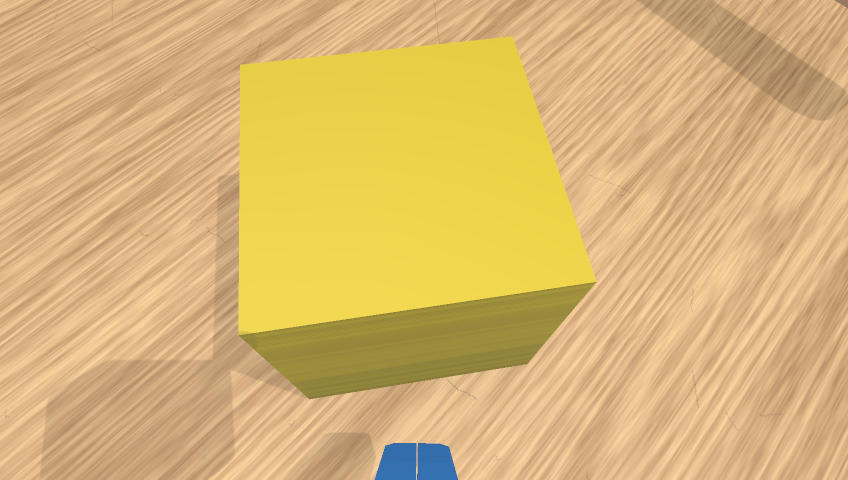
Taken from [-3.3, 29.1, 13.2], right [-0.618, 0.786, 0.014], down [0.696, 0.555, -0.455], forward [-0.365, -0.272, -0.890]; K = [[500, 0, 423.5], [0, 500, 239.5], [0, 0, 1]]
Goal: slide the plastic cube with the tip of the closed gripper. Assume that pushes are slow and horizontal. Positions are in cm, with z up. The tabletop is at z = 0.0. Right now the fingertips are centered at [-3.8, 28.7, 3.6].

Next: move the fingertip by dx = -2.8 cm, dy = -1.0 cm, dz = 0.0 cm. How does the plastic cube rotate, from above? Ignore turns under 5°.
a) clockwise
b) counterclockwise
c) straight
b

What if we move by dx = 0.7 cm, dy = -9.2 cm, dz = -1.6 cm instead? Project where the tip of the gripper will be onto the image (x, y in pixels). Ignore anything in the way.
[111, 234]
